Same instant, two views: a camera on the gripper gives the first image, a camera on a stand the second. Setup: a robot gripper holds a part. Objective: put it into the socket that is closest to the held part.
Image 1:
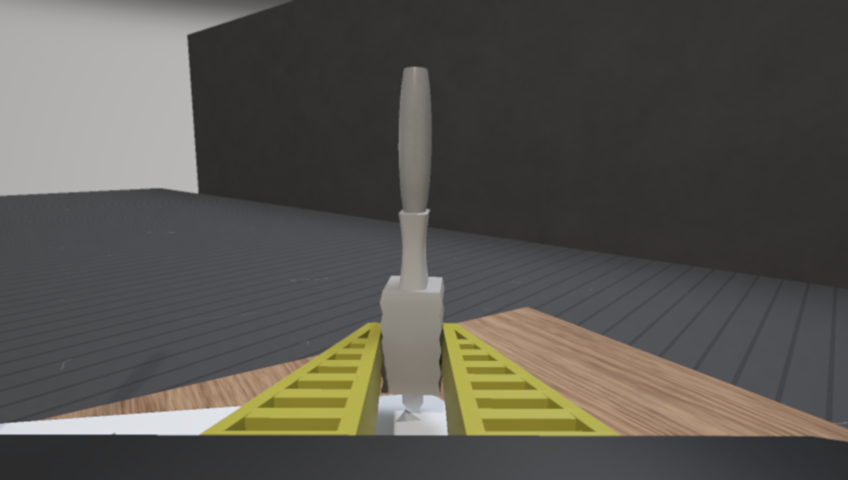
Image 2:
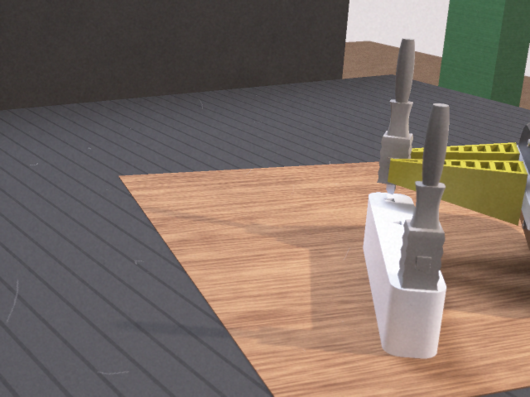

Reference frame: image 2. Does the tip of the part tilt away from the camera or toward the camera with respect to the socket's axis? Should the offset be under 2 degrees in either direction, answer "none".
none

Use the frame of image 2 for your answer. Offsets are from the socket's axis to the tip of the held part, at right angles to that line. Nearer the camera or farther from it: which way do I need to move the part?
Nearer the camera.

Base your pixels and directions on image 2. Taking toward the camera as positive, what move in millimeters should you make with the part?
2 mm

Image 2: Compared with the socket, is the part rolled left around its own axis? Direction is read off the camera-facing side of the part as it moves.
Yes
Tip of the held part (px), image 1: [413, 406]
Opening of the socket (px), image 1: [407, 417]
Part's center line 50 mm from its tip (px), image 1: [414, 223]
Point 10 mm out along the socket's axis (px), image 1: [407, 382]
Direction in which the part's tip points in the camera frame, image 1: [-0.01, 0.99, 0.17]
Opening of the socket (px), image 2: [390, 199]
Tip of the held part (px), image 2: [391, 193]
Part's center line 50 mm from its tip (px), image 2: [400, 107]
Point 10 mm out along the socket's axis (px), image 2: [392, 182]
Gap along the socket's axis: 3 mm
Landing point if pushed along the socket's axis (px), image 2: [390, 198]
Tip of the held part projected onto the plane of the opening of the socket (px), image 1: [413, 417]

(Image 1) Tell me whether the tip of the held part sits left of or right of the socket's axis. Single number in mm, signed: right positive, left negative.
2

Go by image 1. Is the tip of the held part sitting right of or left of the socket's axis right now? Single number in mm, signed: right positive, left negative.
2
